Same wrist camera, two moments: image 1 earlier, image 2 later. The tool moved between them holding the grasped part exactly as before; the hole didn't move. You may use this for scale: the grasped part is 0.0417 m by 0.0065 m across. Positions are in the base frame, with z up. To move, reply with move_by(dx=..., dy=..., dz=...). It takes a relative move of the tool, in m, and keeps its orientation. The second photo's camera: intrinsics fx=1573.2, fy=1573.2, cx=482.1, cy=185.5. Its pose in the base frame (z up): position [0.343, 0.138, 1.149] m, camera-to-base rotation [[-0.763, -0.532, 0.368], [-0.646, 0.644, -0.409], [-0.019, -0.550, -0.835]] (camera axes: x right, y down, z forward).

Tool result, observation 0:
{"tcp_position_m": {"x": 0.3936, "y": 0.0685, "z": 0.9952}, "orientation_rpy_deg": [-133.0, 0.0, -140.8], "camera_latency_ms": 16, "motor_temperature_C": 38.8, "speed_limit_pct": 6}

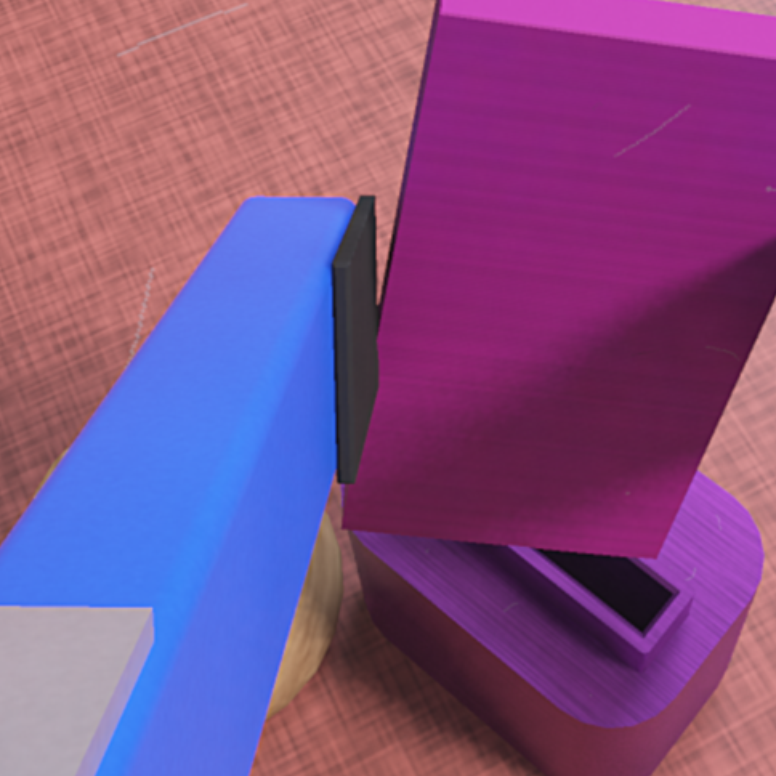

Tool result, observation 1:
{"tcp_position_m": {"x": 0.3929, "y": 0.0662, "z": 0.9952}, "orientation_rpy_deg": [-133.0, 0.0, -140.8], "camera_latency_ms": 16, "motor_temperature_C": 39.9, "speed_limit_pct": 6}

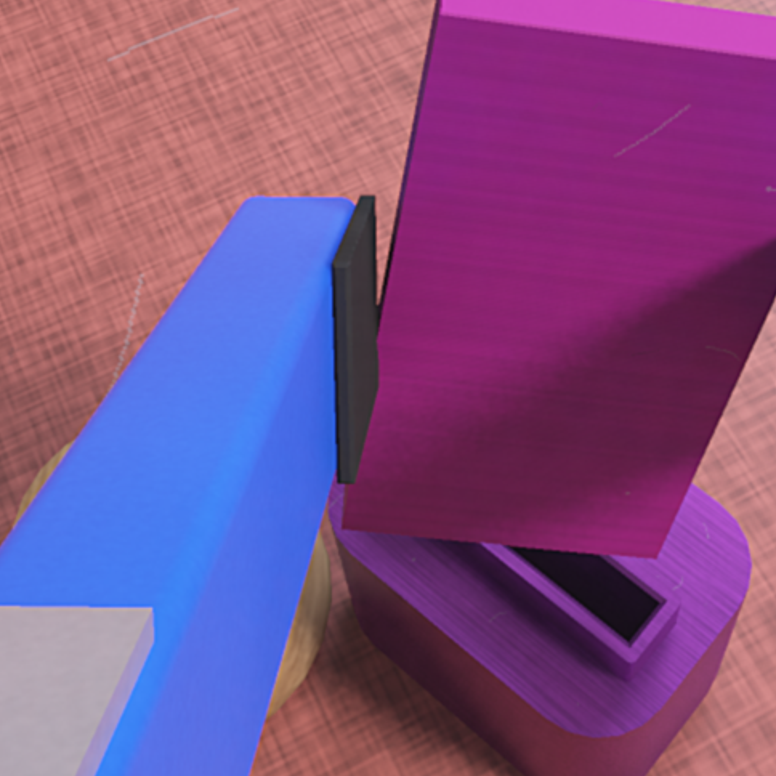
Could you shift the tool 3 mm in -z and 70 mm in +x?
move_by(dx=0.0700, dy=0.0000, dz=-0.0030)

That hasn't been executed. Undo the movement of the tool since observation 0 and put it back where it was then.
move_by(dx=0.0007, dy=0.0023, dz=0.0000)

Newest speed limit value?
6%
